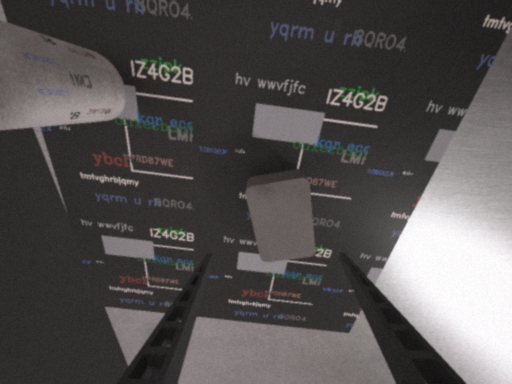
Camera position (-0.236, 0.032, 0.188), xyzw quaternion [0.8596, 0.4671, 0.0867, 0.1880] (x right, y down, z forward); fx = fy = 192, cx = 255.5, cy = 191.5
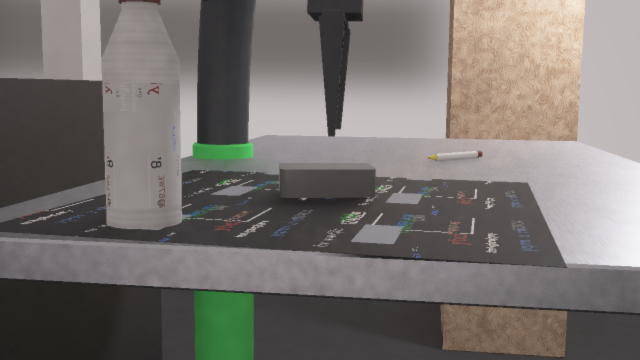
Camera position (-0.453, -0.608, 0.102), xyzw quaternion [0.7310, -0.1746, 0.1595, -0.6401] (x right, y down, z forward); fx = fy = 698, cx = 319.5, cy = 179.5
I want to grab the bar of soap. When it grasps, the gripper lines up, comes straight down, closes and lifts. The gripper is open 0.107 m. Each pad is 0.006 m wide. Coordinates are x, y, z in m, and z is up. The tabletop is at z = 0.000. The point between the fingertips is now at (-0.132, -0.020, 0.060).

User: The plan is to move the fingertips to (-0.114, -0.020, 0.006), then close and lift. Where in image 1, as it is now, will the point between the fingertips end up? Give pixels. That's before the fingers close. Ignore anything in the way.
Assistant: (280, 232)

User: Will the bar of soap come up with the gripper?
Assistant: Yes.

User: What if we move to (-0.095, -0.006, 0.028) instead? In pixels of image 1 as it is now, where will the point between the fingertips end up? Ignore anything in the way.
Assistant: (303, 251)

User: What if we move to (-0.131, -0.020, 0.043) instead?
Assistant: (274, 243)

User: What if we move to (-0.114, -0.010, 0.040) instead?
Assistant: (293, 248)

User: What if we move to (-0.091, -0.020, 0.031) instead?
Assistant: (293, 262)
